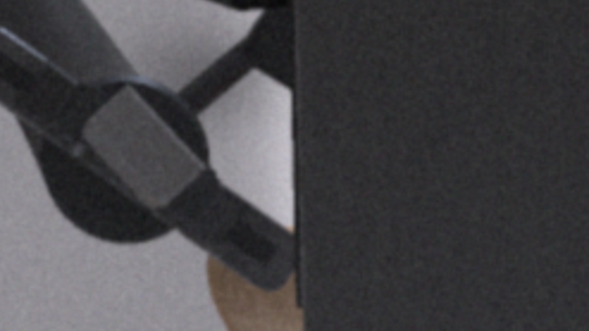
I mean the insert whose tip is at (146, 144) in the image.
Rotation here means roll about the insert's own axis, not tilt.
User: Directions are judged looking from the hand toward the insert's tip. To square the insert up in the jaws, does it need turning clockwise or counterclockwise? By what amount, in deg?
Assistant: 12° clockwise
